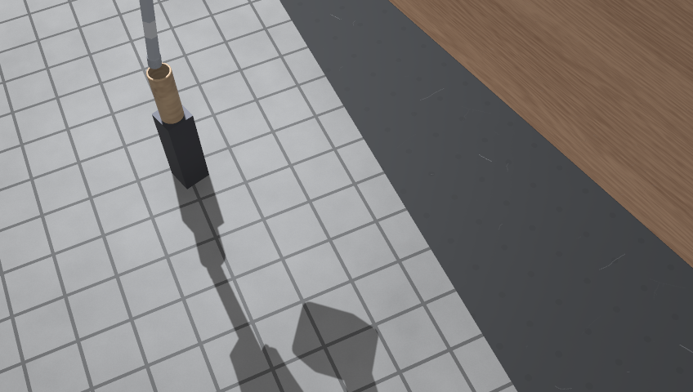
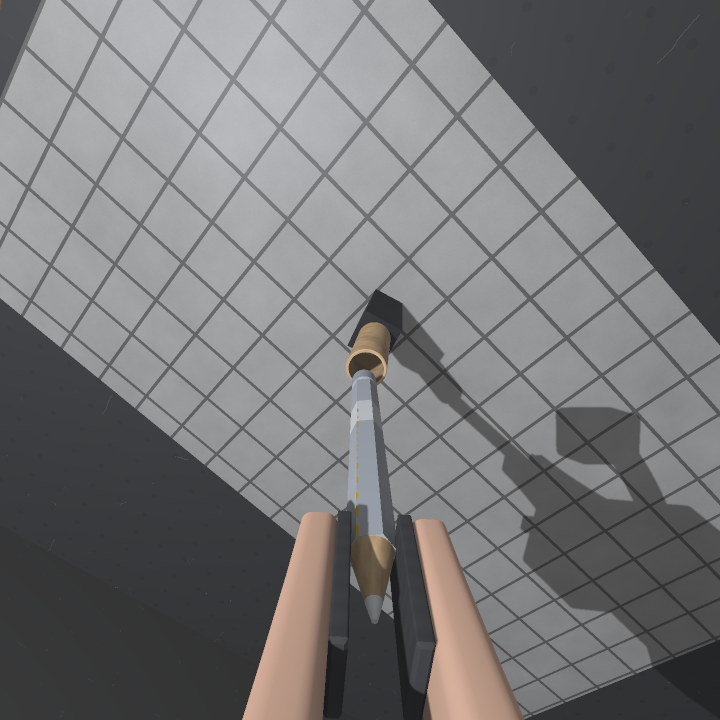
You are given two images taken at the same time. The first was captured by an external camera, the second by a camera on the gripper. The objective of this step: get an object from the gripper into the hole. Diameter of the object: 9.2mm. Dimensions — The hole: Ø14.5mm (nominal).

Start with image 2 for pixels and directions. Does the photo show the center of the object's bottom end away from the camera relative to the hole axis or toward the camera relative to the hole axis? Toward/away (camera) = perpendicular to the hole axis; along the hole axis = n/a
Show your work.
Image 2: leading end at (364, 379), hole at (366, 369)
Image 1: leading end at (155, 64), hole at (158, 71)
Let g be the gap along the axis, d the offset away from image 2's camera, and s the offset to the right in image 2
s ≈ 0.3 mm
In image 2 it looks 4.3 mm out along the axis: 0.37 g + 0.93 d = 4.3
In image 1 it looks 4.6 mm out along the axis: 0.71 g - 0.4 d - 0.57 s = 4.6
Solving: g = 7.6 mm, d = 1.6 mm
Answer: away
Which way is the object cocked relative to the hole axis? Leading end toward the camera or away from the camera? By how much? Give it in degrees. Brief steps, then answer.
If it were straight, the object would be seen about 24° from end-on
It's seen about 21° from end-on
Its rear end leans 24 - 21 = 3° toward the camera, so its leading end points away from the camera
Answer: away, 3°
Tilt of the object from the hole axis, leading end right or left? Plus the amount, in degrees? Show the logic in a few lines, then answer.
Leading end at (364, 379)
50 mm back along its center line: (367, 449)
If it were straight, that would be at (344, 455)
The difference has a component of 20.3 px right
At about 3.89 px/mm, that's 20.3 / 3.89 = 5.2 mm
Its rear end leans asin(5.2 / 50) = 6° that way, so its leading end points left
Answer: left, 6°
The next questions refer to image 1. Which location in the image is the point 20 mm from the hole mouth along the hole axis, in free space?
(152, 49)
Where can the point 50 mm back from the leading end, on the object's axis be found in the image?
(147, 7)
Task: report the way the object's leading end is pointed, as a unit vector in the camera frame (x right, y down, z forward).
[-0.10, 0.55, 0.83]
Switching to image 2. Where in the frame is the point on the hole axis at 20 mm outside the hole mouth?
(360, 389)
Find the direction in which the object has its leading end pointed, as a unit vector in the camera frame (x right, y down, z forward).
[0.01, -0.29, 0.96]
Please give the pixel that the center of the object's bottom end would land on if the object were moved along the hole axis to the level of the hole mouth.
(365, 372)
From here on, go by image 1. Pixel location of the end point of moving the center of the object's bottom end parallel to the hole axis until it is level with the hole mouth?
(157, 72)
